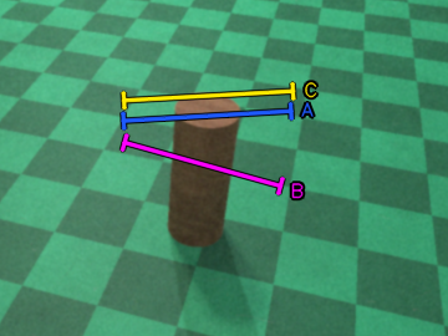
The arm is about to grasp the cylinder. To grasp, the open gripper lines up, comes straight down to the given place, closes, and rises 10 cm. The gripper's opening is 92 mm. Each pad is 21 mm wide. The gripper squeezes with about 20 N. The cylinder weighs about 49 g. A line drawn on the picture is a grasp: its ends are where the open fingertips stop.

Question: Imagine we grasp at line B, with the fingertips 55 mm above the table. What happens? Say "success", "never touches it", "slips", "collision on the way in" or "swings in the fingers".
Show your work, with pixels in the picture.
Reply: Open fingertips: (124, 142) and (280, 185)
Way in: clear.
The fingers overlap it by 32 mm from their tips.
Width at the pads: 34 mm
Once gripped, the pads press on it head-on.
Weight: about 49 g
Center of mass: (200, 173), 7 mm horizontally from the middle of where it's gripped
The pads can hold that.
Answer: success
